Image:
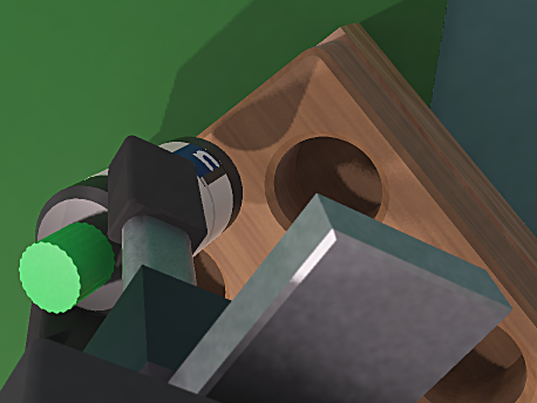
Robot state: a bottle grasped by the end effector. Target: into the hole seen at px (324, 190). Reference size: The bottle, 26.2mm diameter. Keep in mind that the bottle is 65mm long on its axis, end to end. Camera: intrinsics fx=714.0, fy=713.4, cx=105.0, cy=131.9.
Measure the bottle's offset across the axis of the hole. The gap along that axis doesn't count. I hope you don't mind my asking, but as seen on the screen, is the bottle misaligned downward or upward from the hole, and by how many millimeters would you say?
Upward, 1.6 mm
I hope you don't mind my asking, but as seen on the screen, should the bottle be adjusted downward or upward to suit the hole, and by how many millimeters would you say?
Downward, 1.6 mm
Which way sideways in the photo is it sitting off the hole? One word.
left
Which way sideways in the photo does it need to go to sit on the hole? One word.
right
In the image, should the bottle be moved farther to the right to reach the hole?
Yes
